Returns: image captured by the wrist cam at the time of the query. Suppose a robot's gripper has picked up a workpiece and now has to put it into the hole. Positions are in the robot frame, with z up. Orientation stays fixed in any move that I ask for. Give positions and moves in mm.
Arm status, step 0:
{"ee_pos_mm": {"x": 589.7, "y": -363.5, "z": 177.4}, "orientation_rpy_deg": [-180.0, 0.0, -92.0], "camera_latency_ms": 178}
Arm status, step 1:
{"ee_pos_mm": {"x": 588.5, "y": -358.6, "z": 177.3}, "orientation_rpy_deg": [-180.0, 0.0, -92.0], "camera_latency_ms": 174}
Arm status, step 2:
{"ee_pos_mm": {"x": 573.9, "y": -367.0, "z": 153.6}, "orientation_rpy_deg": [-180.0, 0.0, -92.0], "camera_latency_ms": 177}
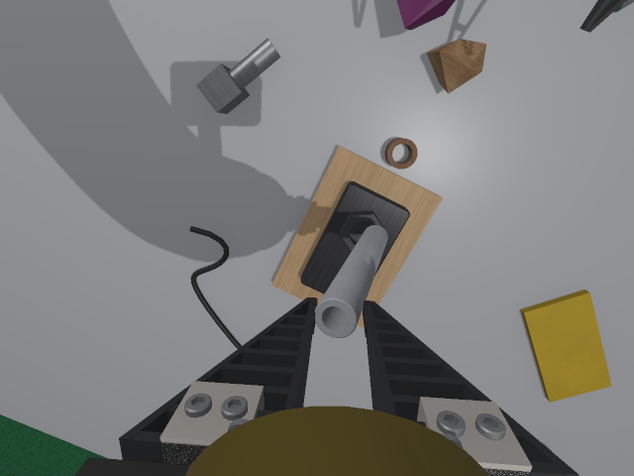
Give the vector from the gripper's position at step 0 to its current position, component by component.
{"x": -15.8, "y": -3.5, "z": -23.8}

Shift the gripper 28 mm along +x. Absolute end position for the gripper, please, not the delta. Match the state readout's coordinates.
{"x": 601.9, "y": -367.0, "z": 153.6}
